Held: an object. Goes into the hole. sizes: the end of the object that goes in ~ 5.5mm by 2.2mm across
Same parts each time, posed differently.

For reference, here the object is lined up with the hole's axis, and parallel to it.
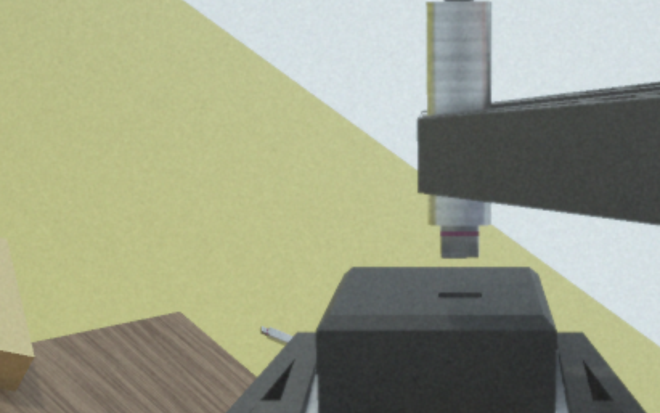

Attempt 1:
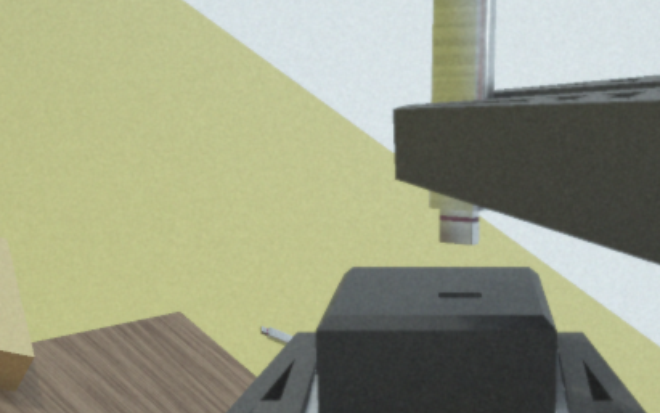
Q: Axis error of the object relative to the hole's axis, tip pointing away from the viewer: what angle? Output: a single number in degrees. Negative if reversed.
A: -5
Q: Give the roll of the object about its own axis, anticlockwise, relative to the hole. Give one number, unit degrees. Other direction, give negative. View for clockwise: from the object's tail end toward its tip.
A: -30
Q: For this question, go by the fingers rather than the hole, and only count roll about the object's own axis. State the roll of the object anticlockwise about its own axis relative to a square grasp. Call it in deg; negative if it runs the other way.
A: 0
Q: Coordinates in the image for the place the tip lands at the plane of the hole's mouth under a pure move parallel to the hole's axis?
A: [458, 295]

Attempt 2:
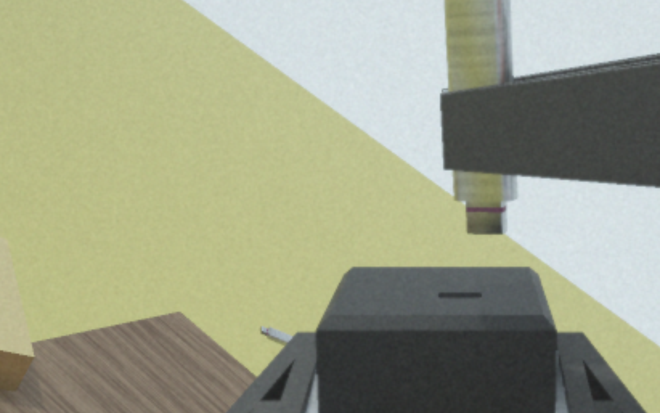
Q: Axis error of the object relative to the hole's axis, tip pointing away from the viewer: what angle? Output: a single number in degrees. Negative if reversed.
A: 0
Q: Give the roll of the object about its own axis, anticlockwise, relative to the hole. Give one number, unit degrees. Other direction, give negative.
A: -21
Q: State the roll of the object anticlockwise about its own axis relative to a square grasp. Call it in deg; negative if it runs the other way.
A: -21
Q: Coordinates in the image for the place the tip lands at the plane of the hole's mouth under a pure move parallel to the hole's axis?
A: [487, 295]

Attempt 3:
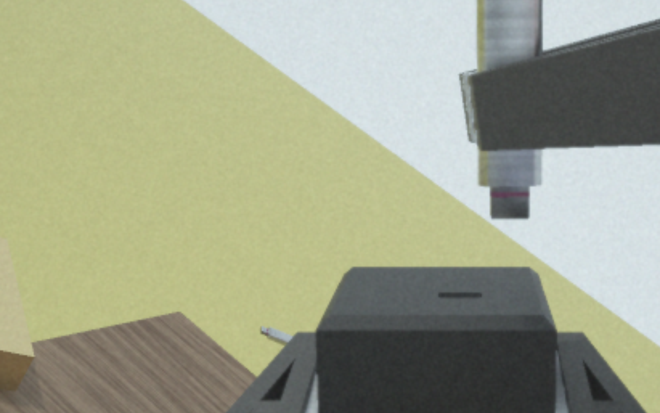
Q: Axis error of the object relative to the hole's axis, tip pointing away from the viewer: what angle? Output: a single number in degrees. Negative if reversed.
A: 2
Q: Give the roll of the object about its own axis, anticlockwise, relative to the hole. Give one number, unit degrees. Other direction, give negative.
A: 2
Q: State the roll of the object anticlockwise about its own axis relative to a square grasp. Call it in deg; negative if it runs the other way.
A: -4
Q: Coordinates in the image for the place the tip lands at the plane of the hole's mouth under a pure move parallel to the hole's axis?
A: [509, 295]

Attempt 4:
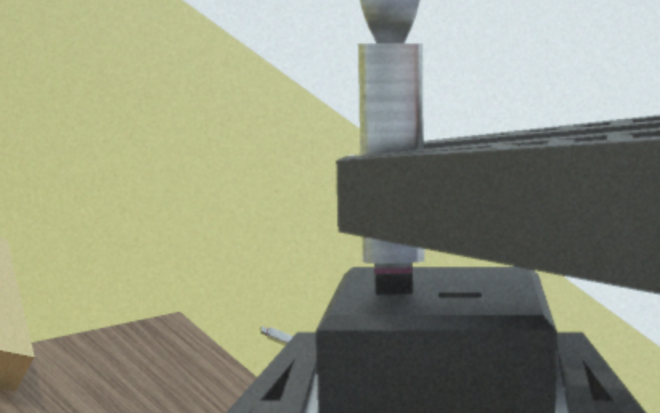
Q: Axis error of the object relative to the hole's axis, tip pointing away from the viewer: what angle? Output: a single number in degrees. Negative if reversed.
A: 0
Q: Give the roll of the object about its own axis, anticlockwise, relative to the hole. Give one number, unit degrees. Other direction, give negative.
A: 6
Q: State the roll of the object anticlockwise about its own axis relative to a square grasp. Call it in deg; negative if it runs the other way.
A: 16
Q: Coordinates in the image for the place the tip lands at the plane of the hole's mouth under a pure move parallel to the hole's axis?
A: [394, 293]

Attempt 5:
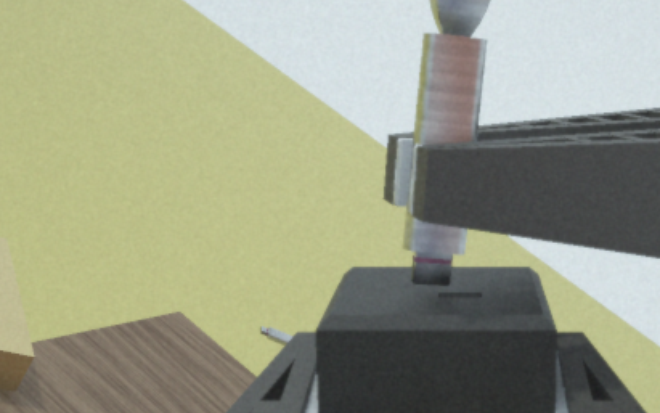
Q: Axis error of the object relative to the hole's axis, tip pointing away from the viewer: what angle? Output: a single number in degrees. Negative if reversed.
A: -4
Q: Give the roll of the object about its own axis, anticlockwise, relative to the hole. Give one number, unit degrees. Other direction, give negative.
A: 12
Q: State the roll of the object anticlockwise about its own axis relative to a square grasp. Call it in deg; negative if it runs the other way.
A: -11
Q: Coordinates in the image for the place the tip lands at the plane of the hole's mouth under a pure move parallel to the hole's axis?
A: [430, 292]

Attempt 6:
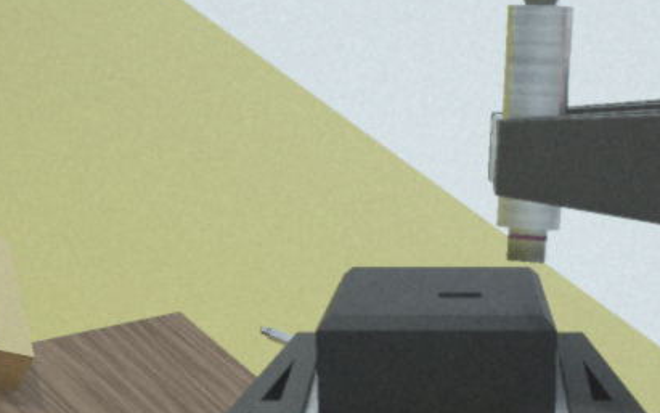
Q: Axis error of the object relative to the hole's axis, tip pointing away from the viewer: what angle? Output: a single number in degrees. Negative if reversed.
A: -2
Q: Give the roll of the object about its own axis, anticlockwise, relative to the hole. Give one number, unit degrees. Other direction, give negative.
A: -11
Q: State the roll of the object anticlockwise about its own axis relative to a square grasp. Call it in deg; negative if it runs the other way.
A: -13
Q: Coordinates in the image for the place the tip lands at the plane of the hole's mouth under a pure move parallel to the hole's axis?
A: [526, 295]
